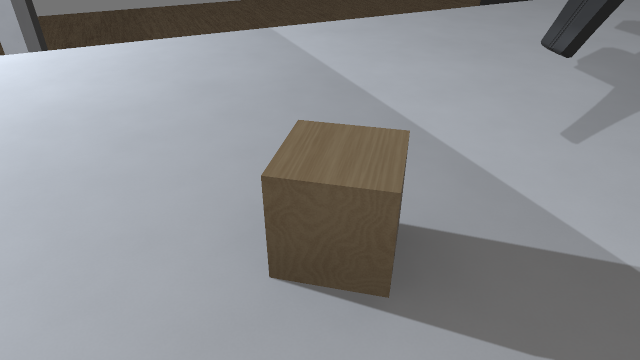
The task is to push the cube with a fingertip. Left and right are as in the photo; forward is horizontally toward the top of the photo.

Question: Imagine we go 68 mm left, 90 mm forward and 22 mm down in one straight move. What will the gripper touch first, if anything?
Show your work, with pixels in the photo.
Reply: Path of the gripper's tip: [553, 51] to [334, 45]
Height above the table: 78 mm to 56 mm
Nothing is in the way.
Answer: Nothing
